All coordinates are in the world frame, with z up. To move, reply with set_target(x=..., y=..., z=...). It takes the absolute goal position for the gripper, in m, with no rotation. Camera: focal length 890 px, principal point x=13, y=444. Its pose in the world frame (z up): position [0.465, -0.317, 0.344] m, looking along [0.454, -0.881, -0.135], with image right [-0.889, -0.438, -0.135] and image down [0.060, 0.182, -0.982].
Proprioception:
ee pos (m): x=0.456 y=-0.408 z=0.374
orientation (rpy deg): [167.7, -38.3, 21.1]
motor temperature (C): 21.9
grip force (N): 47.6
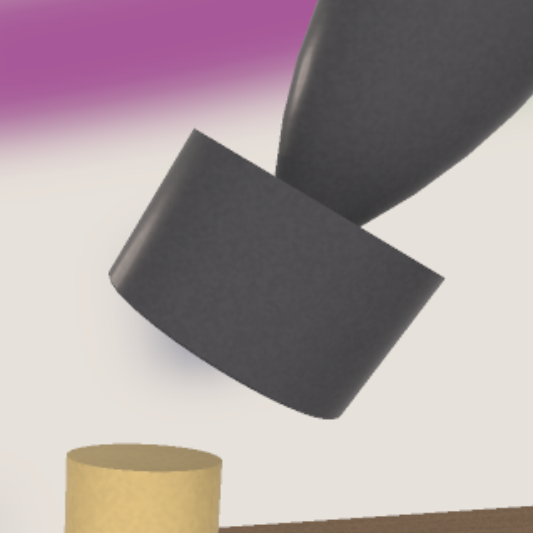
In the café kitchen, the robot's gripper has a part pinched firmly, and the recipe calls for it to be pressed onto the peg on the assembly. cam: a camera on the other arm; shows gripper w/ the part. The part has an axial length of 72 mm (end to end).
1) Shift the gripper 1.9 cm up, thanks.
set_target(x=0.456, y=-0.408, z=0.393)
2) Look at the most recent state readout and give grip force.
47.6 N
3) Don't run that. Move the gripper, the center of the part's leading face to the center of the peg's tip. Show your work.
Now at x=0.456 y=-0.408 z=0.374
Move by x=0.011 y=-0.003 z=-0.012
x: 0.456 + 0.011 = 0.467
y: -0.408 - 0.003 = -0.411
z: 0.374 - 0.012 = 0.362
So: set_target(x=0.467, y=-0.411, z=0.362)
